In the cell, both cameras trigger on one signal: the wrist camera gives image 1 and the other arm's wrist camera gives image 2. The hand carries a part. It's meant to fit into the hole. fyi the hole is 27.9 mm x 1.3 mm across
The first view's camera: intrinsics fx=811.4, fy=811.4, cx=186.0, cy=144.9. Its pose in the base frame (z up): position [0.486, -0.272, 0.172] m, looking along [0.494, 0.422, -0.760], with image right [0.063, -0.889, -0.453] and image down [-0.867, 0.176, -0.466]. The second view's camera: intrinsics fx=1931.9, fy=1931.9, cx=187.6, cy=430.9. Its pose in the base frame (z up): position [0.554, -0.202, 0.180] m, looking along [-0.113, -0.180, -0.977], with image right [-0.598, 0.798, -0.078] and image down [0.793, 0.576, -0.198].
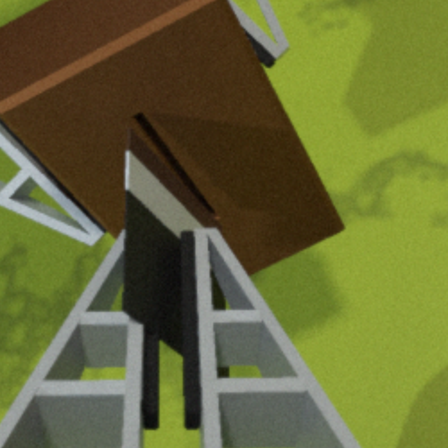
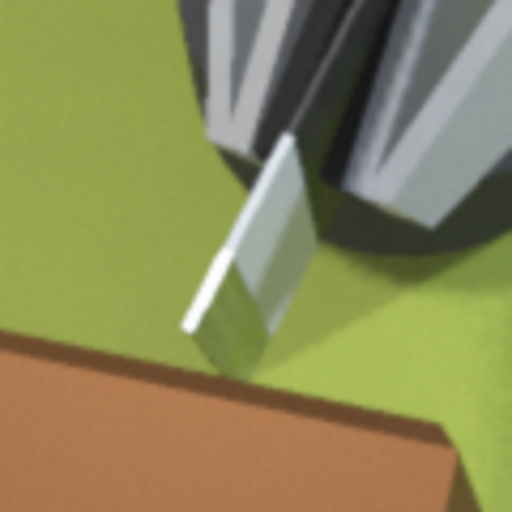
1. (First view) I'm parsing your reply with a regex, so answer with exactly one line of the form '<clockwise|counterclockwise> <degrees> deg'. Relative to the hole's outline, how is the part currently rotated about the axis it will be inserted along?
counterclockwise 4.9 deg
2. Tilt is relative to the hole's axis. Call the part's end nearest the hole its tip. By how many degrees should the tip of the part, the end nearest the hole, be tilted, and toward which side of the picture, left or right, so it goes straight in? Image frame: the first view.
14.0° to the left
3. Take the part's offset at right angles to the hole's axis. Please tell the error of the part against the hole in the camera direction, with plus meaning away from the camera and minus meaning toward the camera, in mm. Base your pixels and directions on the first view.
-1.9 mm
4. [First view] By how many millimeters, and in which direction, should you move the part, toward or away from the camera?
1.9 mm away from the camera
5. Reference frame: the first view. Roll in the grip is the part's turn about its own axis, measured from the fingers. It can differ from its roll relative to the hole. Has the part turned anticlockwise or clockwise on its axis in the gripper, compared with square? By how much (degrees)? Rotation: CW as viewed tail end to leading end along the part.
Anticlockwise, 29.1°
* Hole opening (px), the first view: [179, 171]
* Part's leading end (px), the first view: [178, 180]
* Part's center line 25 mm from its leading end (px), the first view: [180, 342]
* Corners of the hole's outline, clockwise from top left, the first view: [133, 117], [142, 113], [218, 217], [211, 221]
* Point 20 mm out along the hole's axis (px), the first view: [216, 280]
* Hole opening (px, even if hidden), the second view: [204, 431]
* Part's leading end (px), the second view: [215, 366]
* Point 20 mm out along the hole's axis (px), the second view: [290, 73]
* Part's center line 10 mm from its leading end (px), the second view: [303, 197]
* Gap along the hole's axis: 3.3 mm
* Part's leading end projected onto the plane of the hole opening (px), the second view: [201, 427]
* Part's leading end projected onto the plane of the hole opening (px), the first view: [172, 164]
